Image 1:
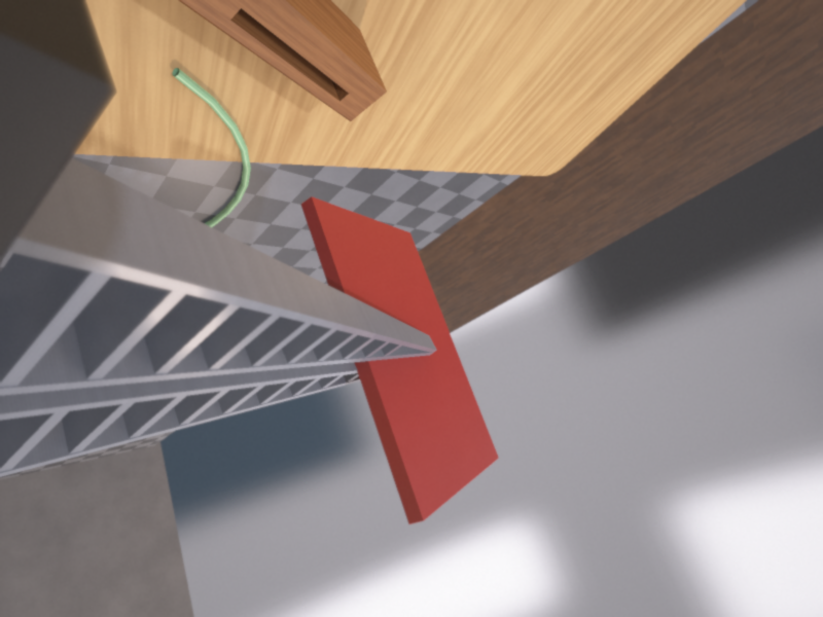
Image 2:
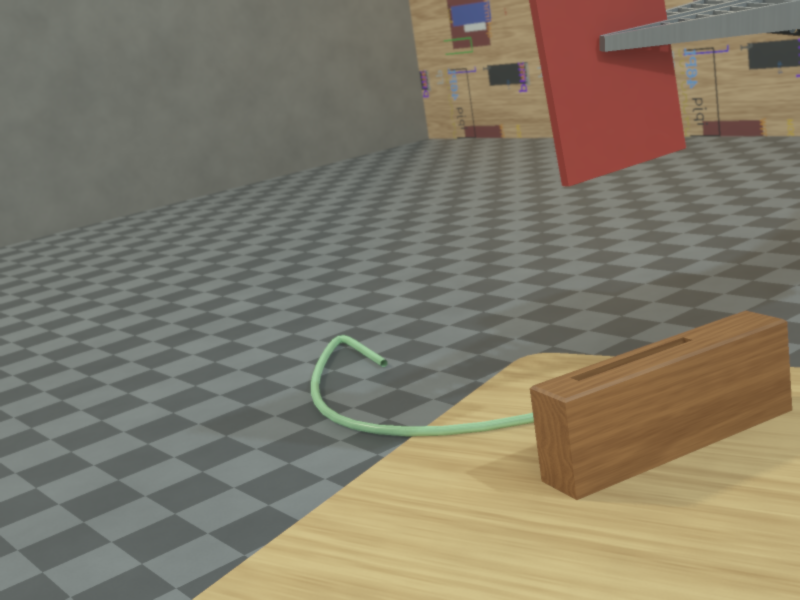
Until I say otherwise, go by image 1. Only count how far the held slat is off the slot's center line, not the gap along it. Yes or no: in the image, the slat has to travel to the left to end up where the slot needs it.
Yes

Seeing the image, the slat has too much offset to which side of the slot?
The right

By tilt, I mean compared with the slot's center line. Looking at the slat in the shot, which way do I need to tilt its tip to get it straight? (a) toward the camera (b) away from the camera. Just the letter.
b

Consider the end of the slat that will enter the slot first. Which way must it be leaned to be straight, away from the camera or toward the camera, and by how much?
Away from the camera, 4°

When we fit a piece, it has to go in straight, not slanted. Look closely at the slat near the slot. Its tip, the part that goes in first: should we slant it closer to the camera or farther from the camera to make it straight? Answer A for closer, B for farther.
B

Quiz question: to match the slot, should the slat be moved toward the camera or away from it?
Away from it

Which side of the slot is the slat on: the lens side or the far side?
the lens side

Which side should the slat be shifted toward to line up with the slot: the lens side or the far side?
the far side
